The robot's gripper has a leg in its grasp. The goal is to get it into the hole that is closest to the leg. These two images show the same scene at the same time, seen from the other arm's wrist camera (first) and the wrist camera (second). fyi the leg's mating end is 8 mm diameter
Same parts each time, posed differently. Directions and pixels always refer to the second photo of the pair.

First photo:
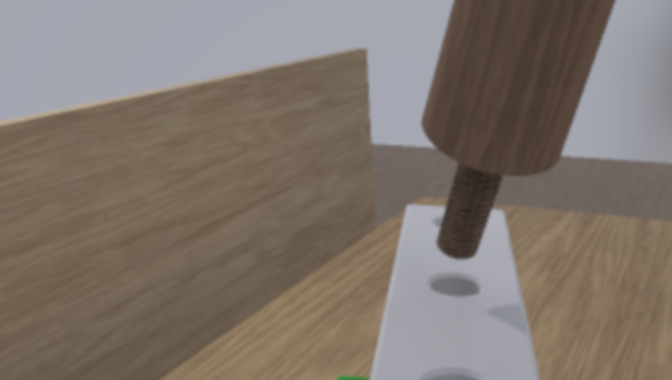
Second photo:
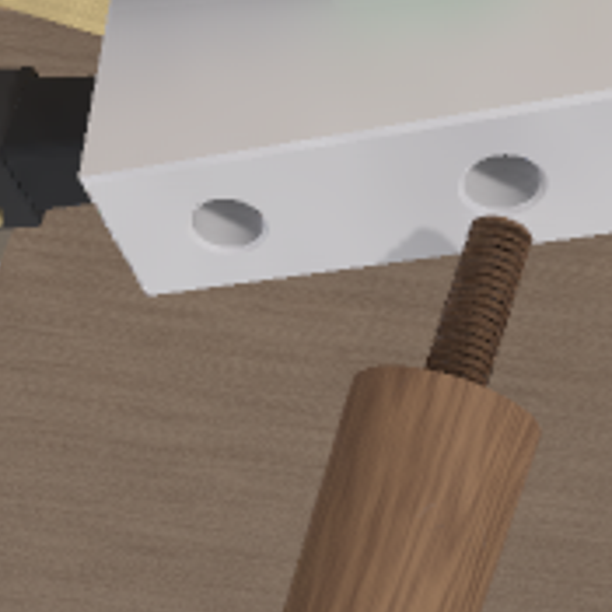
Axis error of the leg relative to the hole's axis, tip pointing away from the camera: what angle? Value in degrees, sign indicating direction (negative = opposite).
-12

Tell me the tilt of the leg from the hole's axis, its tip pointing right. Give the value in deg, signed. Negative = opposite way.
17

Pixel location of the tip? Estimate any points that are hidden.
[501, 231]

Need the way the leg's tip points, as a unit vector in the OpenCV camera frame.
[0.32, -0.92, 0.22]

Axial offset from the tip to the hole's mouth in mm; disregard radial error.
7.5 mm

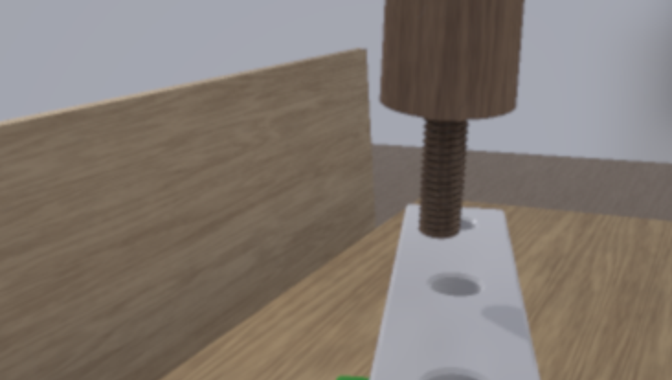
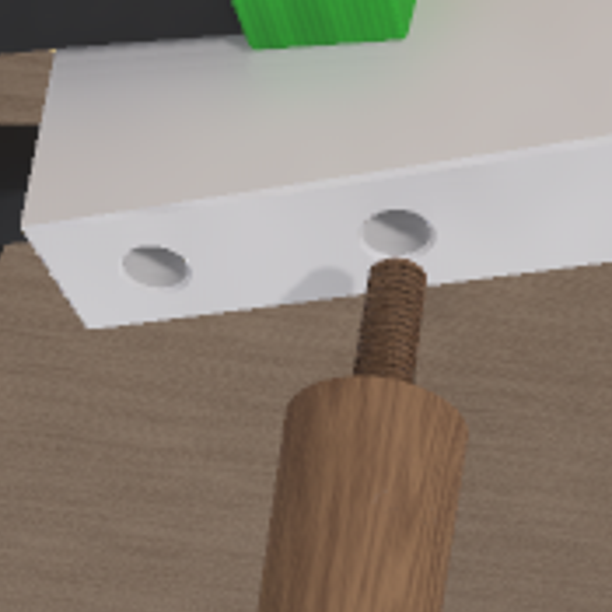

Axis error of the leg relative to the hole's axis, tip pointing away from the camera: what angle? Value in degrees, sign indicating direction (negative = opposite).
-1

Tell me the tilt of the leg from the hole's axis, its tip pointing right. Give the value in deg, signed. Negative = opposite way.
6

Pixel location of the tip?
[398, 274]

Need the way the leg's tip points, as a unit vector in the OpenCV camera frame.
[0.17, -0.88, 0.45]

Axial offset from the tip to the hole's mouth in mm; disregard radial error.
9.9 mm

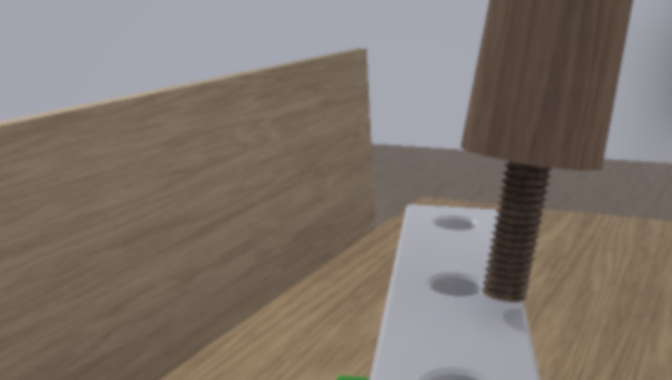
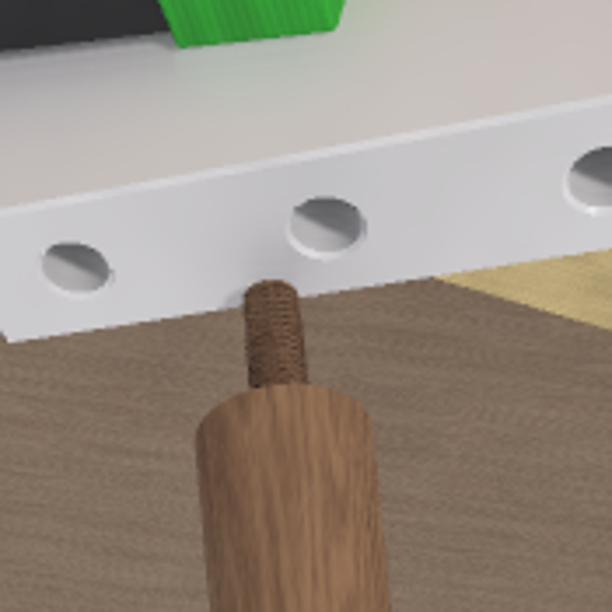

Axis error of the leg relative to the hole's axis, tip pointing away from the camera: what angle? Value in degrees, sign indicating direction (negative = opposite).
-3

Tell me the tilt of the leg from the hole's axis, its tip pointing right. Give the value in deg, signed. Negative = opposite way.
-8

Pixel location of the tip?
[270, 297]

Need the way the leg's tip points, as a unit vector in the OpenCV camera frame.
[-0.06, -0.85, 0.53]

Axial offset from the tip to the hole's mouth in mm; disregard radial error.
2.7 mm

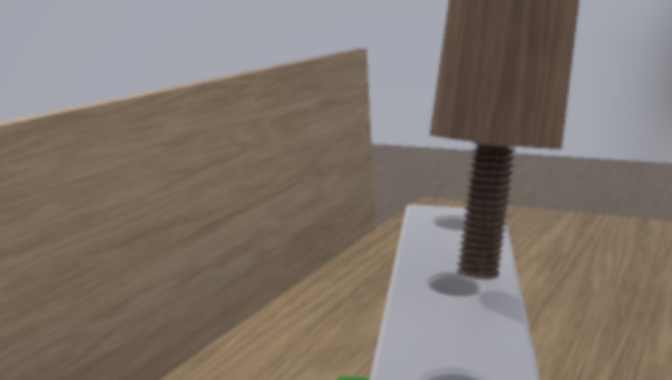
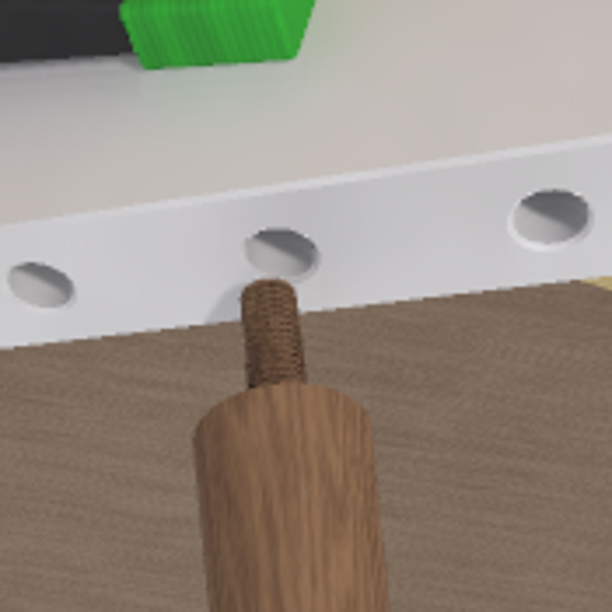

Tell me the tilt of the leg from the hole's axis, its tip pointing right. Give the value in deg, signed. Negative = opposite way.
-10

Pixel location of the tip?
[268, 295]

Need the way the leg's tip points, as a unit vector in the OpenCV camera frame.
[-0.07, -0.85, 0.53]

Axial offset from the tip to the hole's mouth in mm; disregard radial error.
3.2 mm
